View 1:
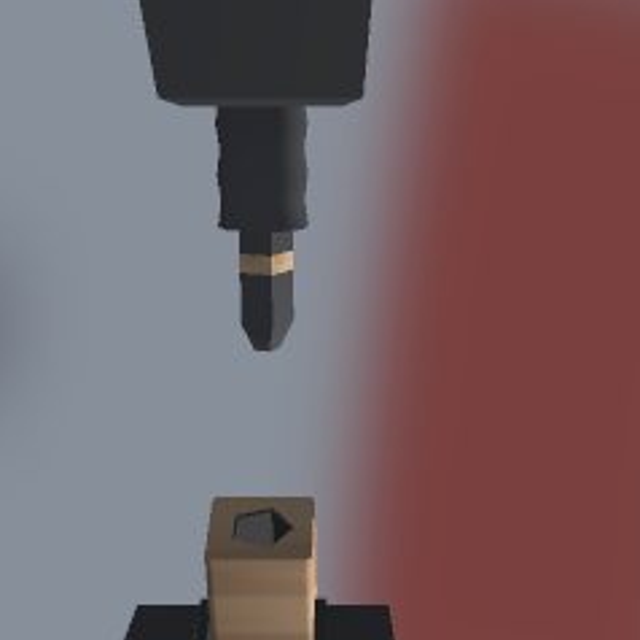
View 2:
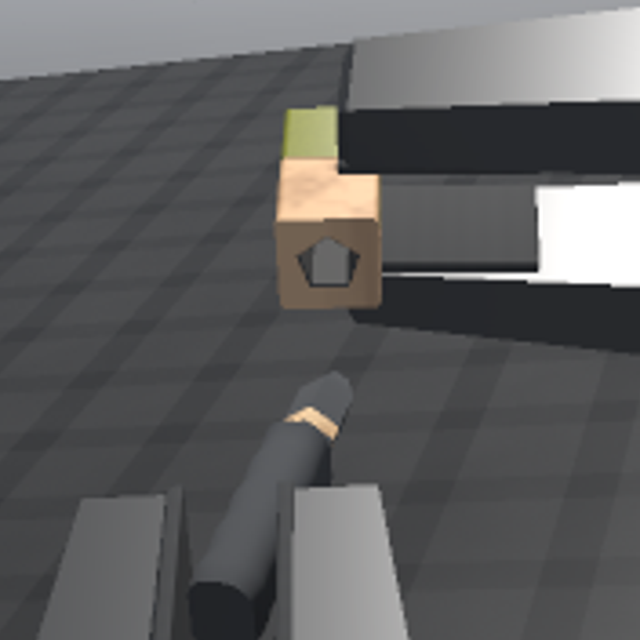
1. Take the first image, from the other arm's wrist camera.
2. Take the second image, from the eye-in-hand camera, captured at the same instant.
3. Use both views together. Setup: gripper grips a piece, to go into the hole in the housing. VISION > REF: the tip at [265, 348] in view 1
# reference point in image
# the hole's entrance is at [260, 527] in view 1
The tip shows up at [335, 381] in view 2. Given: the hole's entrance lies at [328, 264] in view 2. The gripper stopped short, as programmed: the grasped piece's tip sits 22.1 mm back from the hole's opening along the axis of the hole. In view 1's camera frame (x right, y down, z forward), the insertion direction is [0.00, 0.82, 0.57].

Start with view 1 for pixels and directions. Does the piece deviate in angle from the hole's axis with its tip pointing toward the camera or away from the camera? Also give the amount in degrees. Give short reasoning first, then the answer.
If it were straight, the piece would be seen about 59° from end-on
It's seen about 74° from end-on
Its tail end leans 74 - 59 = 15° away from the camera, so its tip points toward the camera
Final answer: 15° toward
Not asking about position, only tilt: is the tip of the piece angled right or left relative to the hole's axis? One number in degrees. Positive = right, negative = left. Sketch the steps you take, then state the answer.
Tip at [265, 348]
20 mm back along its center line: [261, 129]
If it were straight, that would be at [256, 145]
The difference has a component of 6.0 px right
At about 11.58 px/mm, that's 6.0 / 11.58 = 0.5 mm
Its tail end leans asin(0.5 / 20) = 1° that way, so its tip points left
Final answer: -1
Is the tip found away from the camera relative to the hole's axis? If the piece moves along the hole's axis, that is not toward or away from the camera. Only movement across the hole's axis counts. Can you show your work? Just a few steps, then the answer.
View 1: tip at [265, 348], hole at [260, 527]
View 2: tip at [335, 381], hole at [328, 264]
Let g be the gap along the axis, d the offset away from view 1's camera, and s the offset to the right in view 1
s ≈ 1.3 mm
In view 1 it looks 16.5 mm out along the axis: 0.78 g + 0.62 d = 16.5
In view 2 it looks 1.1 mm across the axis (right is positive): -0.99 d - 0.16 s = 1.1
Solving: g = 22.2 mm, d = -1.3 mm
Final answer: No
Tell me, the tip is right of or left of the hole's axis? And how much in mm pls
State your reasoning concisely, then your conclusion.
Tip at [265, 348], hole at [260, 527]
Gap along the axis ≈ 22.1 mm
Pushed straight in, it lands at [274, 535]
Its miss has a component of 12.9 px right
Scale that way ≈ 9.8 px/mm
Offset = 12.9 / 9.8 = 1.3 mm
Final answer: 1.3 mm right
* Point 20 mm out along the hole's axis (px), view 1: [252, 360]
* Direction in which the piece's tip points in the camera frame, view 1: [0.00, 0.94, 0.33]
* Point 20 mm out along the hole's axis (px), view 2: [323, 380]
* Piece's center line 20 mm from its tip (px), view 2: [268, 521]
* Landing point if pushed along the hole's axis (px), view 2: [340, 252]
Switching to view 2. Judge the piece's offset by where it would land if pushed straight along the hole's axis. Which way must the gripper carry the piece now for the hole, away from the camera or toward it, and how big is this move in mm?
Away from the camera, 1.5 mm.
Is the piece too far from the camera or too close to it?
Too close to the camera, by 1.5 mm.
